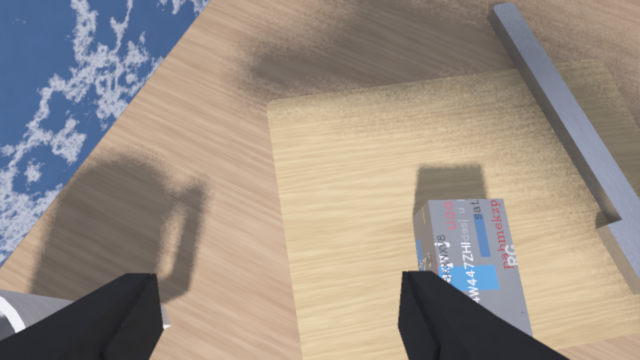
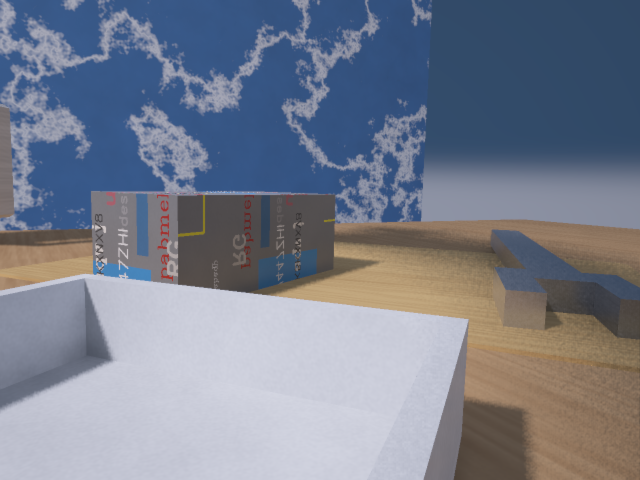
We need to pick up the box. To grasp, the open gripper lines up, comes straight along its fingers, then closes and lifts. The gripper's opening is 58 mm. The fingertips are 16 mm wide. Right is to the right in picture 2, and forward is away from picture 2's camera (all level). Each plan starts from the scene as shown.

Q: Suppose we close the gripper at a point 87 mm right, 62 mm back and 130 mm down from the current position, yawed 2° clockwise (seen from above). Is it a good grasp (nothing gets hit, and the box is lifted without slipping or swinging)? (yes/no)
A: yes

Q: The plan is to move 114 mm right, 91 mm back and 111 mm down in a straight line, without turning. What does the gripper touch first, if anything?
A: Nothing

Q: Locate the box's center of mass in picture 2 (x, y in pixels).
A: (231, 236)
